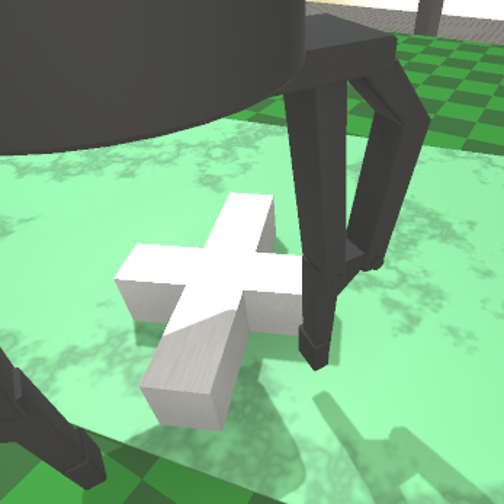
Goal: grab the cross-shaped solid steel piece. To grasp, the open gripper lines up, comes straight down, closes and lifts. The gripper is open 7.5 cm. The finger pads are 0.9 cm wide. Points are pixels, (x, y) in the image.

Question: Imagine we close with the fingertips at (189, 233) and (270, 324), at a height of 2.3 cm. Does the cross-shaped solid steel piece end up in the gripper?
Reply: Yes.
